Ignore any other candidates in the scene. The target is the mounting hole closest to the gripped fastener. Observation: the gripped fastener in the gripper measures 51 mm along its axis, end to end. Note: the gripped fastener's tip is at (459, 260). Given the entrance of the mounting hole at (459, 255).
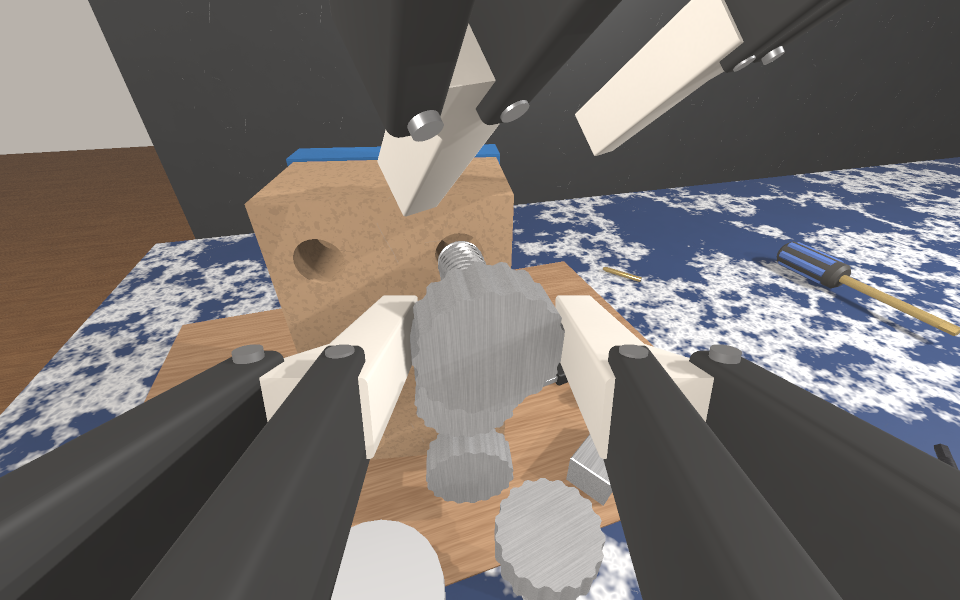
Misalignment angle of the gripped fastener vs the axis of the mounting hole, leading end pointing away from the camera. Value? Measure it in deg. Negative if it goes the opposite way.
-0.3
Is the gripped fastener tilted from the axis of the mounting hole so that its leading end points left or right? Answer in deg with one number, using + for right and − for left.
-6.4
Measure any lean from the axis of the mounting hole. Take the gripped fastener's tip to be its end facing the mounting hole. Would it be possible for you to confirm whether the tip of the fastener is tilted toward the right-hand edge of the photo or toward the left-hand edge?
It is tilted toward the left-hand edge.
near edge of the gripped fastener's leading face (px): (458, 241)
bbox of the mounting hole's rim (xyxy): [435, 233, 483, 276]
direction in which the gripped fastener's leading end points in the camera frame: [-0.21, -0.55, 0.81]
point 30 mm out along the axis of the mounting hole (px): (463, 302)
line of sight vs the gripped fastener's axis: 28.8°
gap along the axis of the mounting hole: 3.1 mm
